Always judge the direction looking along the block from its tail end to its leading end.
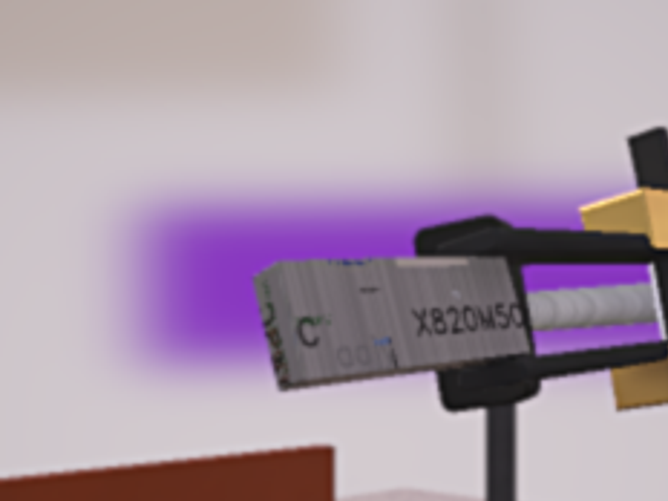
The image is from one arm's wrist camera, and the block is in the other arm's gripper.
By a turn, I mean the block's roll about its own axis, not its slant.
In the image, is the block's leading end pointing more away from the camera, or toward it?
toward
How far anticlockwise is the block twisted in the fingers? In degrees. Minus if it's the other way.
-7
